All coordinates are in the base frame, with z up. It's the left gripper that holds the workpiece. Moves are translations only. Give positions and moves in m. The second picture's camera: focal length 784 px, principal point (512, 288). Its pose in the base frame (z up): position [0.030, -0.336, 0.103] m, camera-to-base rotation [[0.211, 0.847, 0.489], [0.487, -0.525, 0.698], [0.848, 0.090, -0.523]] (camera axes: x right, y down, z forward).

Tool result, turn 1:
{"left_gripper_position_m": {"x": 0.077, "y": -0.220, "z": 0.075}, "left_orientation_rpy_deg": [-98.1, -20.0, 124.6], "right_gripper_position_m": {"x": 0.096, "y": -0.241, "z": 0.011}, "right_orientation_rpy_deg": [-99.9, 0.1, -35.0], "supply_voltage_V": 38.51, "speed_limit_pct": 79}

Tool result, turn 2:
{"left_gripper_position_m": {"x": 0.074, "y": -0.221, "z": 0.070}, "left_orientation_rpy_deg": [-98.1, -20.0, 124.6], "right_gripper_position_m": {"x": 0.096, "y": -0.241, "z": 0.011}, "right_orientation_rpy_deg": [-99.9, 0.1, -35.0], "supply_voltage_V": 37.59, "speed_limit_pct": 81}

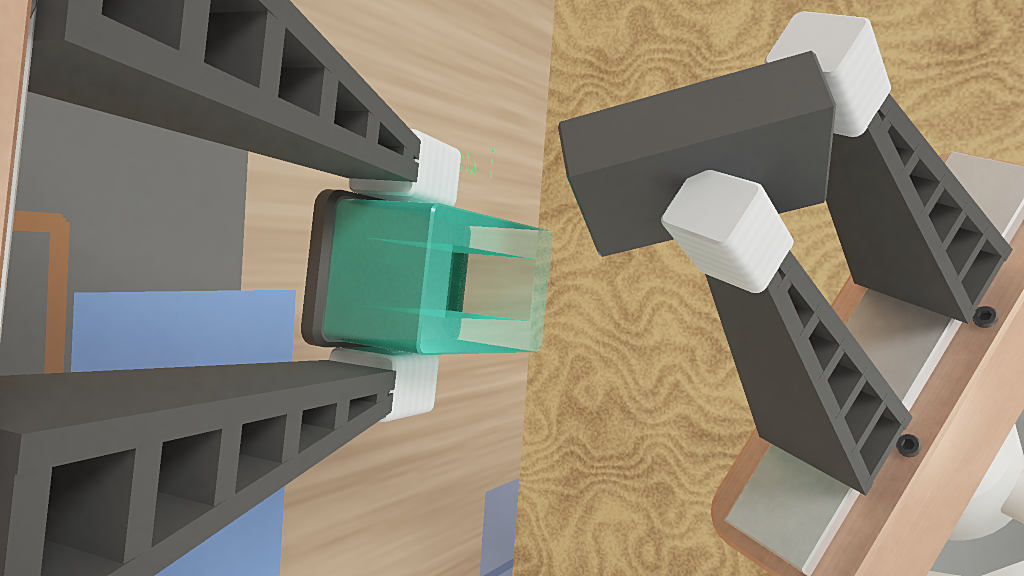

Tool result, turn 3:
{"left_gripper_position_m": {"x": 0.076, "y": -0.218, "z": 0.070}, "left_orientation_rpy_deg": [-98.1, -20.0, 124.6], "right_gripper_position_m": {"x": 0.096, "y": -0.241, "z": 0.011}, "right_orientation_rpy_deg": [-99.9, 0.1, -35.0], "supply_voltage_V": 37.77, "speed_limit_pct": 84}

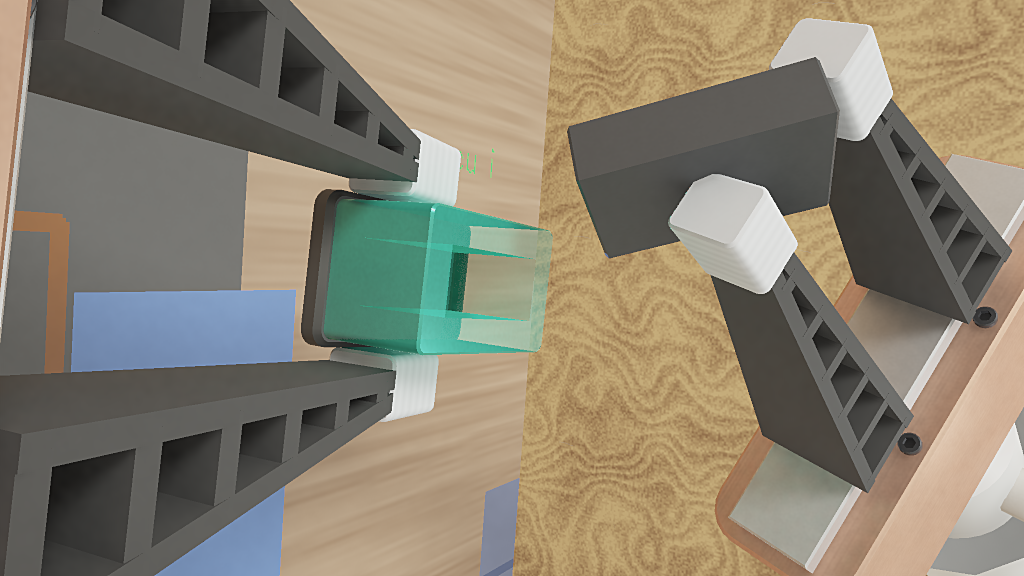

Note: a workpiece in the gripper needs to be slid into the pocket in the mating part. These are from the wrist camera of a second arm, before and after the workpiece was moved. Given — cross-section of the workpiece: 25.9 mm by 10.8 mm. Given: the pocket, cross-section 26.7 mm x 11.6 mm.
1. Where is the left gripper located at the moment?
{"x": 0.076, "y": -0.218, "z": 0.070}
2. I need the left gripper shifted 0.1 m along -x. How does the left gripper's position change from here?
{"x": -0.100, "y": 0.000, "z": 0.000}
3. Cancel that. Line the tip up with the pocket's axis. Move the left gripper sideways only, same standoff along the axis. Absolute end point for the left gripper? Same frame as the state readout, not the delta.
{"x": 0.086, "y": -0.233, "z": 0.070}
